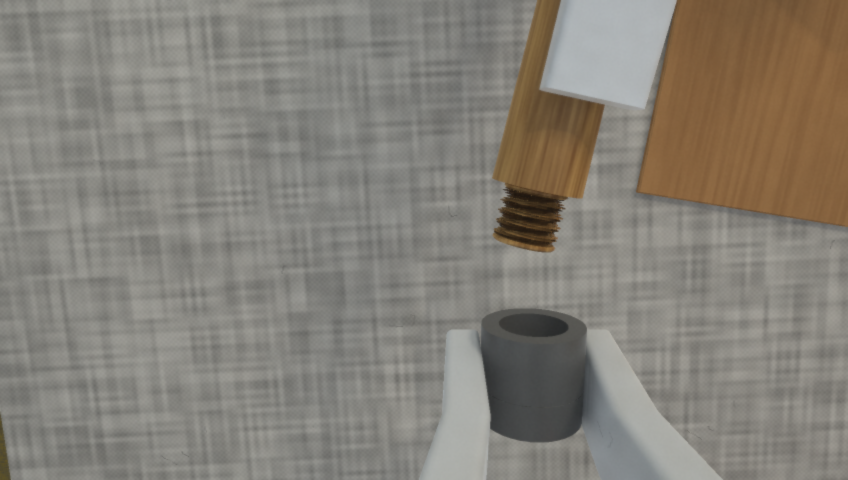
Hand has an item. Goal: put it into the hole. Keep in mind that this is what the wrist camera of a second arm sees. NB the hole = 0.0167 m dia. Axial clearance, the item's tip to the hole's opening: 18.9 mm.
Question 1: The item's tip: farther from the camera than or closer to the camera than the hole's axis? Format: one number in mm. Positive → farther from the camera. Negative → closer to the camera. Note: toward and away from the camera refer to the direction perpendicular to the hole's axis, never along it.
5

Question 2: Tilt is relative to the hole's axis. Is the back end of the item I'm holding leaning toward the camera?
No.

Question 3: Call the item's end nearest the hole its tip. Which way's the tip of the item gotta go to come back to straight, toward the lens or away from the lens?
Away

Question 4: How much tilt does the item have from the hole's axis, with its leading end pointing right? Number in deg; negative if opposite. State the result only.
-12

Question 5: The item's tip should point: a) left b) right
b
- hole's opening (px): (533, 324)
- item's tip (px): (522, 244)
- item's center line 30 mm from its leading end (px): (552, 122)
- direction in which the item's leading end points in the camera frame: [-0.21, 0.96, 0.17]
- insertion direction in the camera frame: [0.00, 0.98, 0.19]
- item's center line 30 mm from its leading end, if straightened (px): (527, 119)
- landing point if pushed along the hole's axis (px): (520, 317)
